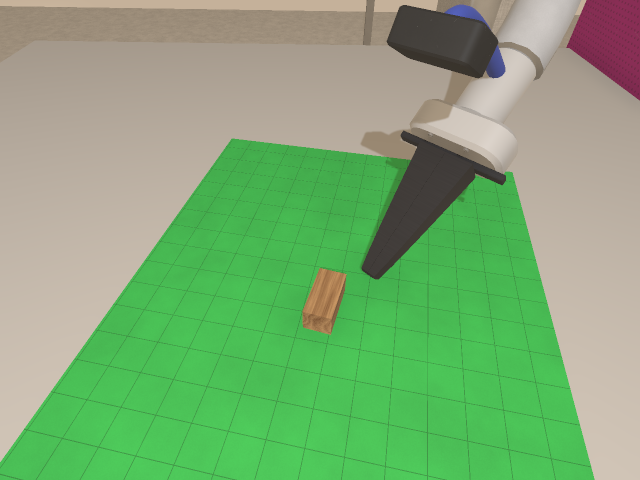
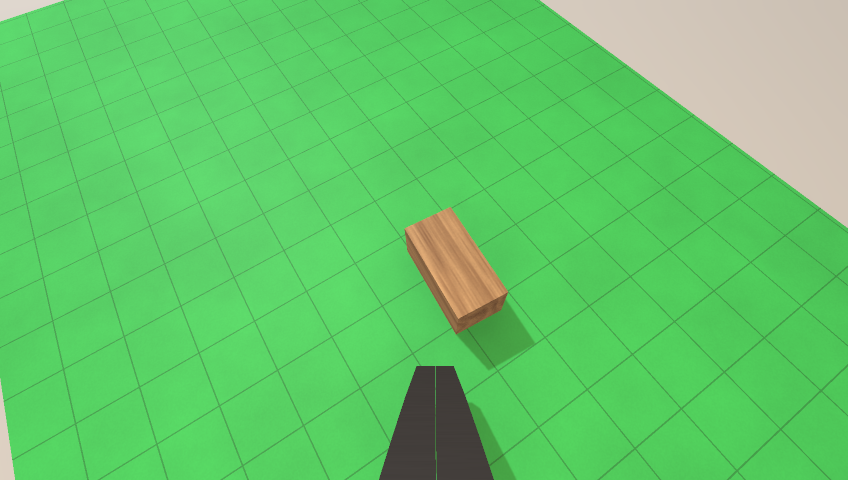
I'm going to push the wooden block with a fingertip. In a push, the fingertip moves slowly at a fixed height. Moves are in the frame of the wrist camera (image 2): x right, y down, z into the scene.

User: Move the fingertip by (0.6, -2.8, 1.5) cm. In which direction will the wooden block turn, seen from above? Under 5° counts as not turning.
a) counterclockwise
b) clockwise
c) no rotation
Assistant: a

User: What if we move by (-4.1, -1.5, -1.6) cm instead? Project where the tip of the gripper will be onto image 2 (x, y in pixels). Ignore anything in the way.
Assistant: (322, 350)

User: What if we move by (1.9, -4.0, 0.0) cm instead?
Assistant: (483, 276)
